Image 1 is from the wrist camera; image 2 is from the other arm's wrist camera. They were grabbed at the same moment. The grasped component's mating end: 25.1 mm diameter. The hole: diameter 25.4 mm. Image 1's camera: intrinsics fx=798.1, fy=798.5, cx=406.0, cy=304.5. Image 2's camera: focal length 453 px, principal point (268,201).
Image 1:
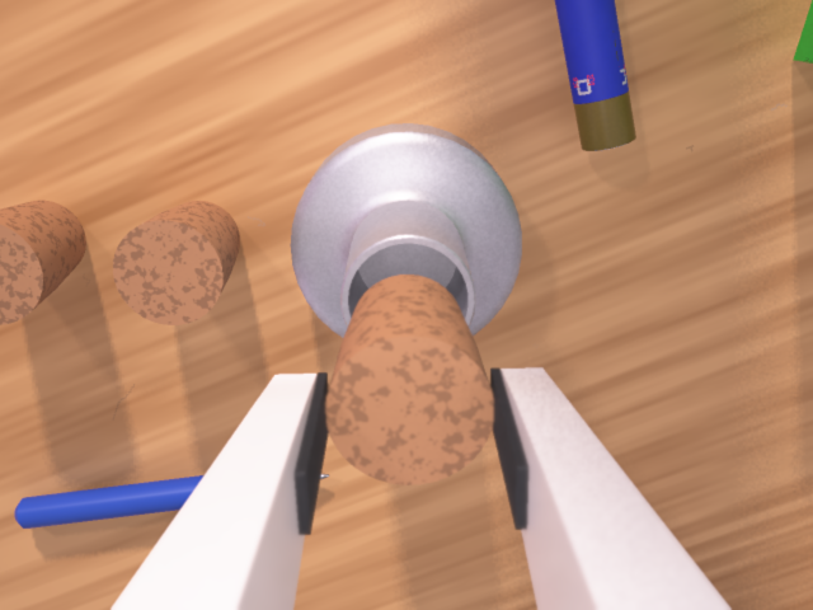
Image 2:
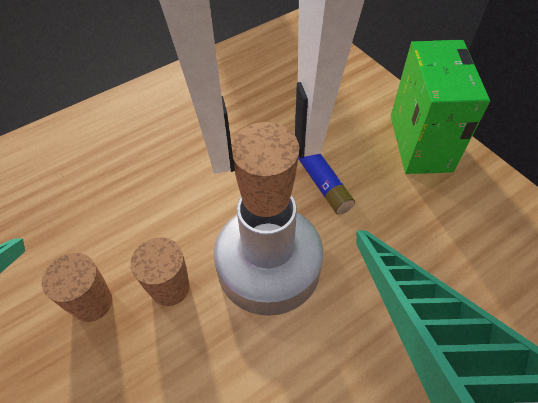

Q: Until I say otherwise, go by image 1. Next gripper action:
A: Swing the grasped component's back end 3 degrees nearer to the camera, pivoting on its leading end. Shift the grasped component 1.2 mm nearer to the camera. Then slide it straight in.
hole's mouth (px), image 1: (408,301)
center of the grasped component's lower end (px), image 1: (407,326)
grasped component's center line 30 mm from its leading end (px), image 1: (409,399)
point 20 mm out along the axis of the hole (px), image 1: (409,336)
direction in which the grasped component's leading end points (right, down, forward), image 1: [-0.01, -0.37, 0.93]
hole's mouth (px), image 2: (266,207)
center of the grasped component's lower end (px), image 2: (266,196)
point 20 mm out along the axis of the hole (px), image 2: (265,182)
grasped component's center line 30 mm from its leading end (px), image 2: (265,155)
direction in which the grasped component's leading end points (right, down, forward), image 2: [0.01, 0.53, 0.85]
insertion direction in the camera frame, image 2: [0.02, 0.57, 0.82]
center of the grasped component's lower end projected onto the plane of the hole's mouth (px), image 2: (266,210)
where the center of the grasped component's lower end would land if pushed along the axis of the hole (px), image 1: (406,307)
